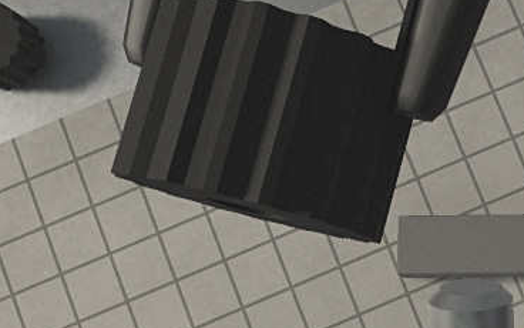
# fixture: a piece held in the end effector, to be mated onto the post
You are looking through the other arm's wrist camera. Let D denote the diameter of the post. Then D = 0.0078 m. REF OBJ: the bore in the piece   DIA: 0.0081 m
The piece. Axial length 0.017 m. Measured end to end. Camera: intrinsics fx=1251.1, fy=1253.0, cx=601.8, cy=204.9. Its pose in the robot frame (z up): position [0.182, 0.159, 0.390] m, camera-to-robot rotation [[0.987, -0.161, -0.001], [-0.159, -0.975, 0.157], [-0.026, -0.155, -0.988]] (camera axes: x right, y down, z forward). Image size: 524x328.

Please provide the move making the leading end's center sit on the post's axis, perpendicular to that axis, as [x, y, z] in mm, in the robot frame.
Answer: [20.9, -5.1, 4.3]

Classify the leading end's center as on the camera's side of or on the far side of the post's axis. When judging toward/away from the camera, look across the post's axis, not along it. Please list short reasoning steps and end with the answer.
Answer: Leading end at (249, 209), post at (470, 286)
Gap along the axis ≈ 6.3 mm
Pushed straight on, it lands at (254, 273)
Its miss has a component of 27.5 px away from the camera
Scale that way ≈ 2.96 px/mm
Offset = 27.5 / 2.96 = 9.3 mm
Final answer: Far side

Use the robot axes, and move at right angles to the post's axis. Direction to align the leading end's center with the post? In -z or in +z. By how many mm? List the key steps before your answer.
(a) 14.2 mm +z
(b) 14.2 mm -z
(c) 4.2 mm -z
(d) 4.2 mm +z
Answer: Move right ≈ 19.8 mm, along [0.98, -0.07, -0.21]
Move away from the camera ≈ -9.3 mm, along [-0.16, 0.40, -0.90]
z: 19.8 × -0.21 + -9.3 × -0.9 = 4.2 mm
Final answer: d

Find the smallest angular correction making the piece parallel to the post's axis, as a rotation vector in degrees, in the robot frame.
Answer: [20, -8, 13]

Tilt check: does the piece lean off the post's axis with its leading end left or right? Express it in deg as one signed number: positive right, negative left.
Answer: -18

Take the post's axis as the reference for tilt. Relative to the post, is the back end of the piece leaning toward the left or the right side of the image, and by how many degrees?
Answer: Toward the right side, 18 degrees

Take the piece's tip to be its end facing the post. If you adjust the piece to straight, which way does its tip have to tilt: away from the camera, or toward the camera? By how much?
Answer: Away from the camera, 18 degrees

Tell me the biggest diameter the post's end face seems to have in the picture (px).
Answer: 61

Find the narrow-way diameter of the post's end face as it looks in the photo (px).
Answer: 17

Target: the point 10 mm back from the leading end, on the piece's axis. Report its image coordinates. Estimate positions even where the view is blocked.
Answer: (277, 108)

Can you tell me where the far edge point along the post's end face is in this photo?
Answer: (467, 278)

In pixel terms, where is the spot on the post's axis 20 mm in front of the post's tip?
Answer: (462, 69)

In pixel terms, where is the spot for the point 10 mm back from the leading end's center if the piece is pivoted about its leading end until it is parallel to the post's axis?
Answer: (241, 104)

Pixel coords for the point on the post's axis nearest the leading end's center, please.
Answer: (467, 220)
